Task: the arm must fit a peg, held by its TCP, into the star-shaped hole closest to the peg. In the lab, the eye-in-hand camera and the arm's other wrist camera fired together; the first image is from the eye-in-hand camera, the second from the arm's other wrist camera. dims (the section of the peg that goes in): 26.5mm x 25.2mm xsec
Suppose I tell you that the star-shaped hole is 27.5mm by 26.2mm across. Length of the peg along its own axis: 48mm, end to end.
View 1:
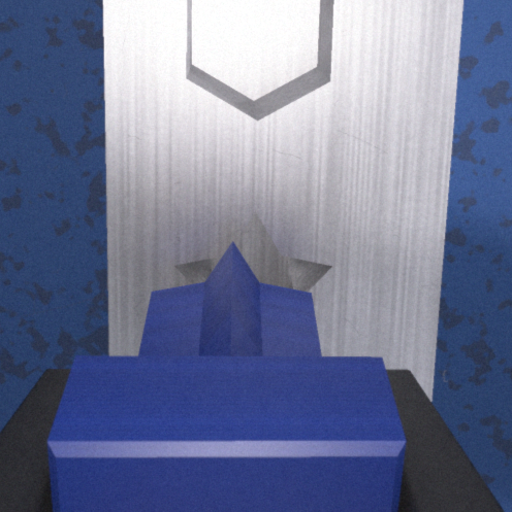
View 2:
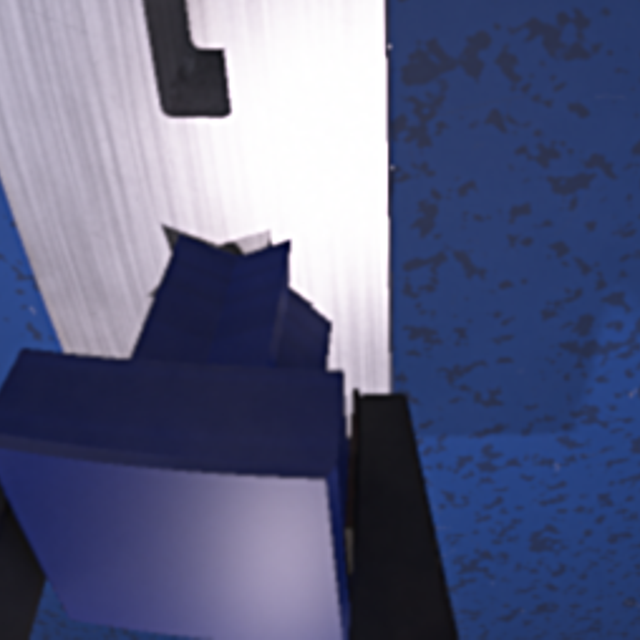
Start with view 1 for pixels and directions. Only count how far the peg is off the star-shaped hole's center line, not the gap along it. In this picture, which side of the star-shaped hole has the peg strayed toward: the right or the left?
It has strayed toward the left.
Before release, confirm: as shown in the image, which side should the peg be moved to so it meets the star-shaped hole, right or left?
Right
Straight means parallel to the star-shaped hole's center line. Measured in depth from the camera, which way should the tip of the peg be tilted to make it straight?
Away from the camera
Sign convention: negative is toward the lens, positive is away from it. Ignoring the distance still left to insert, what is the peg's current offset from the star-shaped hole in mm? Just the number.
1.8
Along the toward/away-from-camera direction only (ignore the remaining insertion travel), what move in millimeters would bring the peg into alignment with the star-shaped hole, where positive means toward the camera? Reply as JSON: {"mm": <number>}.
{"mm": 1.8}
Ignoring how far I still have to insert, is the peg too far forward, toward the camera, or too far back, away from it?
It's too far back.
